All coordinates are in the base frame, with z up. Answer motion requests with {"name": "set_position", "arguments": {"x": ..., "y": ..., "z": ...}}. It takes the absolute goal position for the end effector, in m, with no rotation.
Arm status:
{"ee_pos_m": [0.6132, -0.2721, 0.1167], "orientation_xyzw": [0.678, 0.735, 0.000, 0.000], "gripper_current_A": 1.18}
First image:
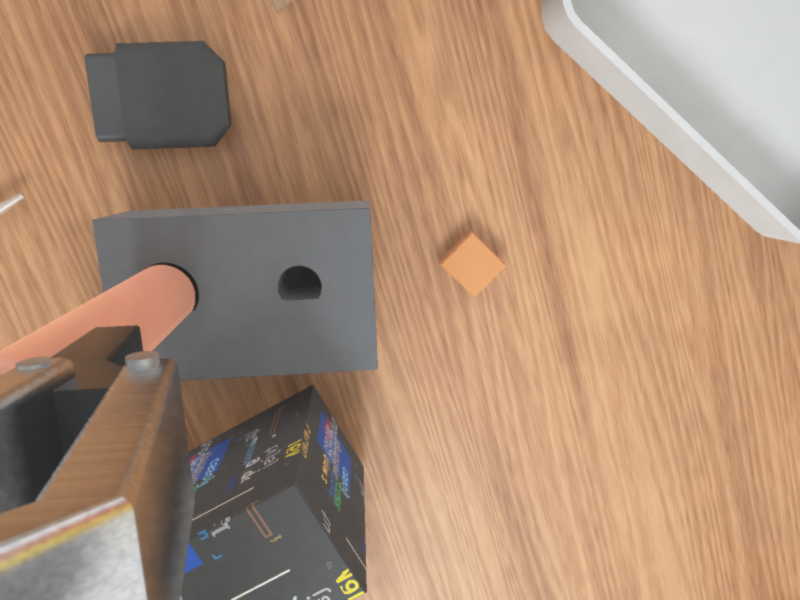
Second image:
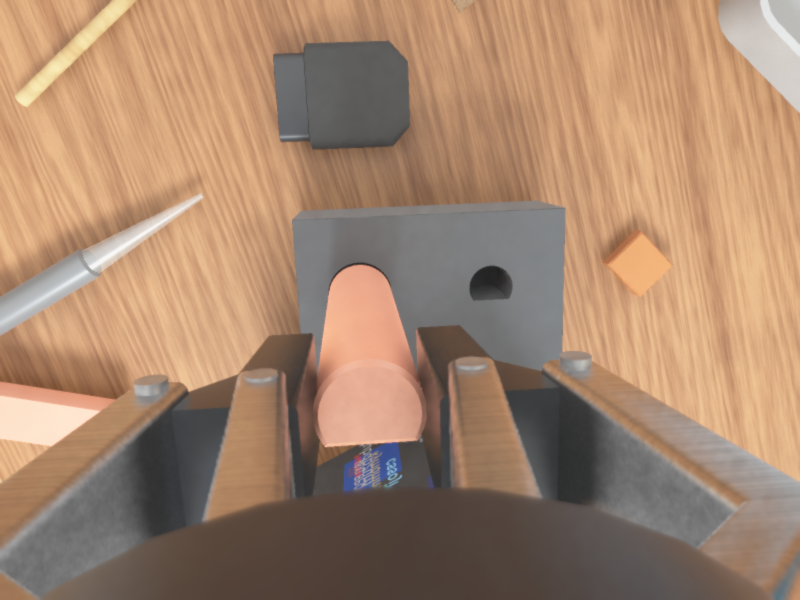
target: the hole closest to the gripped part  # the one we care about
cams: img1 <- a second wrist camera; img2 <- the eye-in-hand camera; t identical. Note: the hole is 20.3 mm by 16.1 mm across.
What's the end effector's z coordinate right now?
0.1167 m
